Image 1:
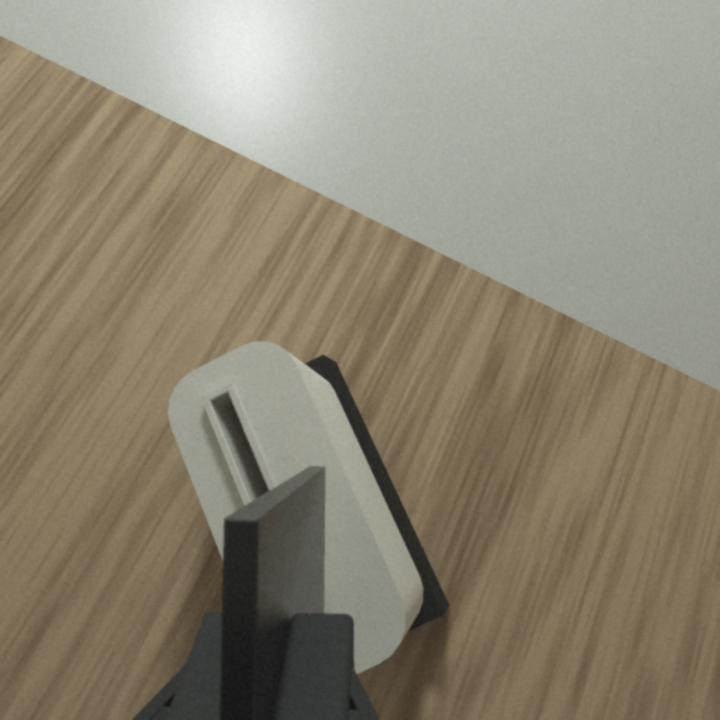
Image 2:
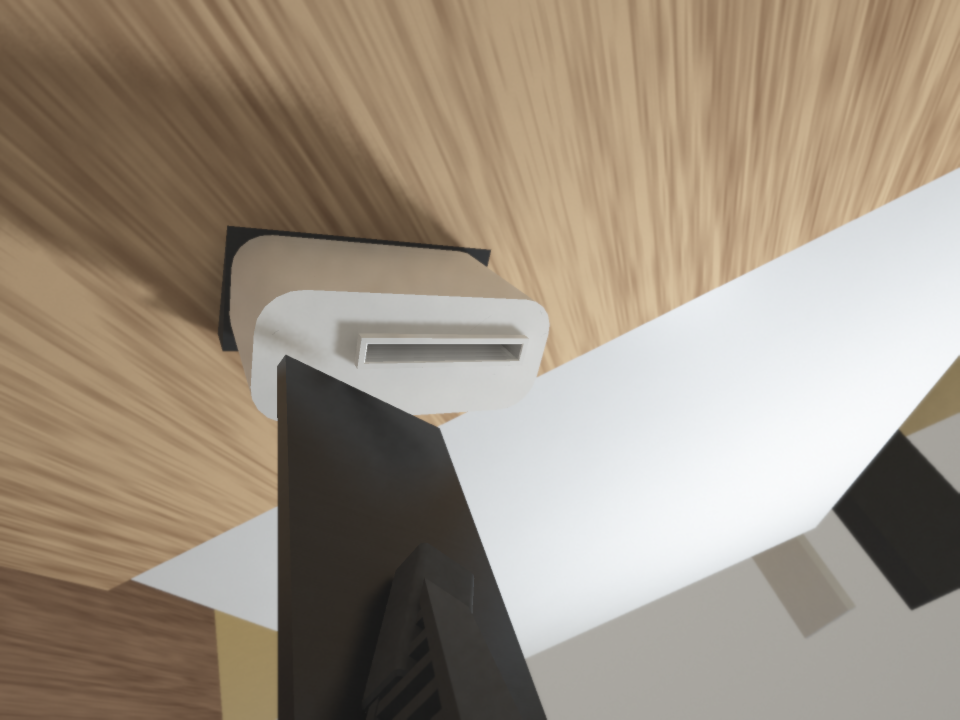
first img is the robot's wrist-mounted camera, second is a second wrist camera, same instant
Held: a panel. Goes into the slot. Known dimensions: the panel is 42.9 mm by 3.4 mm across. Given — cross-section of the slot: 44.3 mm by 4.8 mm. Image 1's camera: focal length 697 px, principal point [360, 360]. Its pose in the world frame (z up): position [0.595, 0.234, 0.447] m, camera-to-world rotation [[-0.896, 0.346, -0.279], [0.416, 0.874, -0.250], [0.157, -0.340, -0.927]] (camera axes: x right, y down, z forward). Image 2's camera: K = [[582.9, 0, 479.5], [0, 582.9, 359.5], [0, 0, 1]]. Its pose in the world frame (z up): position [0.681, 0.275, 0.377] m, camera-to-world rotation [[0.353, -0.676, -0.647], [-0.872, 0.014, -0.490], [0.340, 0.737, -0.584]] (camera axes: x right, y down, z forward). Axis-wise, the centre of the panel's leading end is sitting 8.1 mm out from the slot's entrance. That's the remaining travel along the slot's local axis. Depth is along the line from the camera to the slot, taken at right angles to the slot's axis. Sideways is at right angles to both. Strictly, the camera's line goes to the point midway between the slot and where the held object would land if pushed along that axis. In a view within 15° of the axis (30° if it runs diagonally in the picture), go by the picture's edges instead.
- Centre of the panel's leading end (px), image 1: [316, 568]
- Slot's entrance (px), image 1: [253, 481]
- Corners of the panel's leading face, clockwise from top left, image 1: [309, 466], [325, 466], [323, 674], [307, 673]
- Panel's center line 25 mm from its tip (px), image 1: [303, 598]
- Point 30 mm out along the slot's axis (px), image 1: [202, 477]
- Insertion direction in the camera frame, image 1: [0.18, 0.19, 0.97]
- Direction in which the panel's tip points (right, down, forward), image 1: [0.03, 0.09, 1.00]
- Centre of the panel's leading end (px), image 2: [364, 399]
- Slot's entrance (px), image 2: [449, 352]
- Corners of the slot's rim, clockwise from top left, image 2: [367, 344], [522, 344], [518, 360], [365, 362]
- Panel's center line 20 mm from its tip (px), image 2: [376, 454]
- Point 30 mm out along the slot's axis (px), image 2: [504, 412]
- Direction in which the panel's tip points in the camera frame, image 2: [-0.28, -0.52, 0.81]
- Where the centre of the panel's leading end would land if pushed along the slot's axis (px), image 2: [355, 382]
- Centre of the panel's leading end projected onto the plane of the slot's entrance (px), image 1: [325, 565]

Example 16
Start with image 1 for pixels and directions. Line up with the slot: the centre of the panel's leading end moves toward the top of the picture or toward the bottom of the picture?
Up

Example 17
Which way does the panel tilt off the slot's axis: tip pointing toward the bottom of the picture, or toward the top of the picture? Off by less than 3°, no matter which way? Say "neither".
Up

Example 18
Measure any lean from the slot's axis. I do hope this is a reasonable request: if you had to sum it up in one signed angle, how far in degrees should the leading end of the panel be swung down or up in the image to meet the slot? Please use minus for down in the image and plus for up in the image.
-7°

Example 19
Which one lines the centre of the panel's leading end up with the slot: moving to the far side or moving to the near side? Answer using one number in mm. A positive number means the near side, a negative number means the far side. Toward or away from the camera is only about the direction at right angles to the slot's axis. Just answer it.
-15.0

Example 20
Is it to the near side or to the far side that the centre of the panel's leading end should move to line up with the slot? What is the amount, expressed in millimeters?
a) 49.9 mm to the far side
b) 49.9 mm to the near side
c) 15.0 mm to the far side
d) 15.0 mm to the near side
c

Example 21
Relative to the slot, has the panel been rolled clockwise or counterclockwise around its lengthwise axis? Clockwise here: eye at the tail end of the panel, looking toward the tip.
Clockwise

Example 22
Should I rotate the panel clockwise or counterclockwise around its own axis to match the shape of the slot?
Counterclockwise

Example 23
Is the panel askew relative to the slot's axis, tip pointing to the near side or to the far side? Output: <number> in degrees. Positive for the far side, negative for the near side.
+8

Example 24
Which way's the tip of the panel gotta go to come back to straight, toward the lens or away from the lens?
Toward

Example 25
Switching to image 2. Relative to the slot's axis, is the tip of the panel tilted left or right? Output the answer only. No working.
Right
